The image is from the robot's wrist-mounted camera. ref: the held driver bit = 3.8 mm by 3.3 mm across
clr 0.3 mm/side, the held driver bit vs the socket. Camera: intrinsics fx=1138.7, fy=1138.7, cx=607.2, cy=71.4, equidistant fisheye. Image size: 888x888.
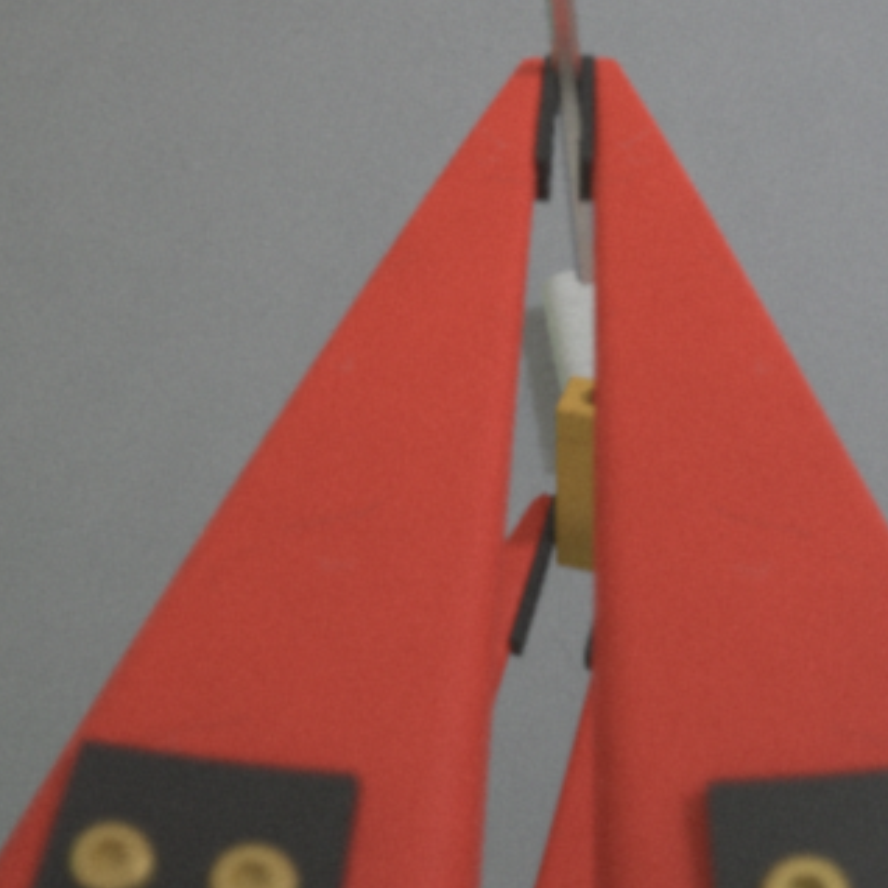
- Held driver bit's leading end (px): (589, 280)
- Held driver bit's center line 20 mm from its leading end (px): (575, 154)
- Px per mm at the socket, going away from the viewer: 4.0
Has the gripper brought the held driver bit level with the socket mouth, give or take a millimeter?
No
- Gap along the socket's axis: 23 mm
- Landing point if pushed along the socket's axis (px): (586, 404)
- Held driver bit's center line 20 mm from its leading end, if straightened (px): (592, 156)
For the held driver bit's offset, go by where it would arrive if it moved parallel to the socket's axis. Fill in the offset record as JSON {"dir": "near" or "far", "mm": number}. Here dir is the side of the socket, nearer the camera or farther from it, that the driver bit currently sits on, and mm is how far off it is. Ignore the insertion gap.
{"dir": "near", "mm": 2}
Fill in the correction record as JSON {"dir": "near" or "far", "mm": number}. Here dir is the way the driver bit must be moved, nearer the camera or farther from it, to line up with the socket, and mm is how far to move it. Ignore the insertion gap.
{"dir": "far", "mm": 2}
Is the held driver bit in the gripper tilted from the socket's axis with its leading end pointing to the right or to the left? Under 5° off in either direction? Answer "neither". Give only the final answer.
Right
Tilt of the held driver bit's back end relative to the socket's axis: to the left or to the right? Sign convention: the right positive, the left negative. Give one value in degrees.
-6
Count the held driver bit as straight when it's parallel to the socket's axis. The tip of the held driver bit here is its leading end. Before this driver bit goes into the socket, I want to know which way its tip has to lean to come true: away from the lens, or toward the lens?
Away from the lens
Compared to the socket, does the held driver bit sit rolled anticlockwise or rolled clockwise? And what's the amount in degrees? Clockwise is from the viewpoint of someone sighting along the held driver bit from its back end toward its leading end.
Can't tell exactly from this view: probably between 1° anticlockwise and 44° anticlockwise. I'd look again from closer, or from another side.
